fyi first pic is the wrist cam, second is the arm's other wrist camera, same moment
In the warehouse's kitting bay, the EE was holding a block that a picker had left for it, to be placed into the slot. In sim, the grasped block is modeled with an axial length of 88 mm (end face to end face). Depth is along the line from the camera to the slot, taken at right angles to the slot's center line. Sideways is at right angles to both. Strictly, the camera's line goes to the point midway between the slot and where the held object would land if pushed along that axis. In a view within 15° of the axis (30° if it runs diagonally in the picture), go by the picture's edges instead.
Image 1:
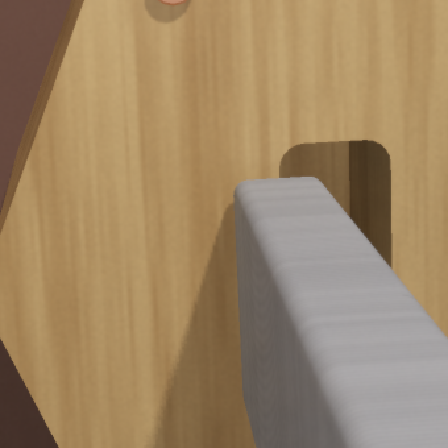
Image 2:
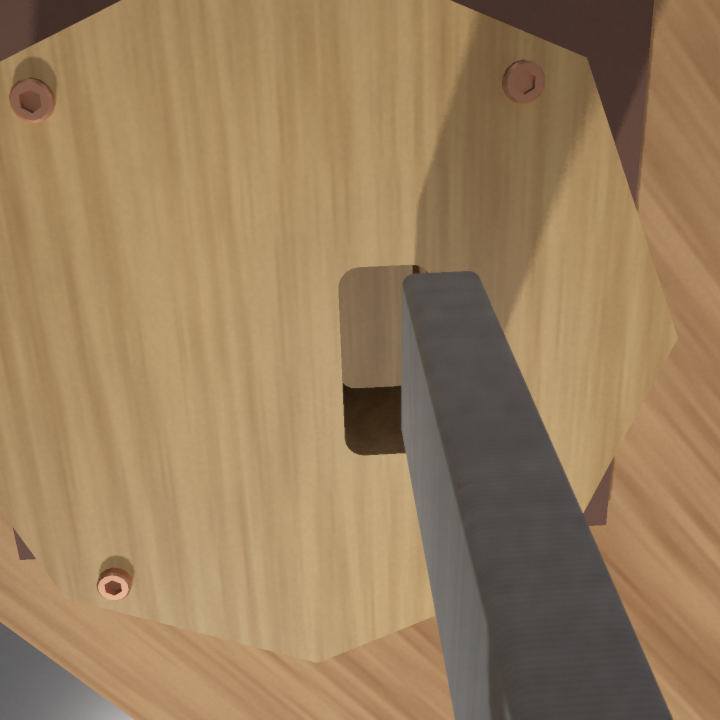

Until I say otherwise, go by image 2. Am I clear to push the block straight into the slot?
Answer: No. Swing the block's rear end 7.8° towards the camera, pivoting on its tip. Move the block 7.5 mm left. Then slide it straight in.
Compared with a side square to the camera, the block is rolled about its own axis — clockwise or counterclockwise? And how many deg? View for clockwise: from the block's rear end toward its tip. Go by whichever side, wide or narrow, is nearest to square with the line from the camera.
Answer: 15.0° clockwise
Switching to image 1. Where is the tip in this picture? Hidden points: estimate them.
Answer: [283, 292]
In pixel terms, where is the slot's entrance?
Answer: [336, 260]
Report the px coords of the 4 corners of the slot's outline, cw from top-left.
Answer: [278, 144], [390, 138], [393, 371], [285, 378]
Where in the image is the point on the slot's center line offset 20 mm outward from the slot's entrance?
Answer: [373, 339]
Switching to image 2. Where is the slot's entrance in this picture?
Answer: [387, 364]
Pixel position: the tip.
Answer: [438, 358]
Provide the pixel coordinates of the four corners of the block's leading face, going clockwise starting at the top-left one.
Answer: [401, 273], [480, 269], [471, 434], [401, 438]
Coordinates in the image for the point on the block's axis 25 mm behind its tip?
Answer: [468, 462]
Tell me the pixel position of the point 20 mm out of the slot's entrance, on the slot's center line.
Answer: [400, 424]
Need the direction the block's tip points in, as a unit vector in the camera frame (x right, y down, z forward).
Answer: [-0.06, -0.50, 0.86]
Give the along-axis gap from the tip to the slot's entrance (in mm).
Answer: 3.6
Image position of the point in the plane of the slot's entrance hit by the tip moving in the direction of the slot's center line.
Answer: [435, 349]
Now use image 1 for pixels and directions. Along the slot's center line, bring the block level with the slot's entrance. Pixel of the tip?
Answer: [278, 279]
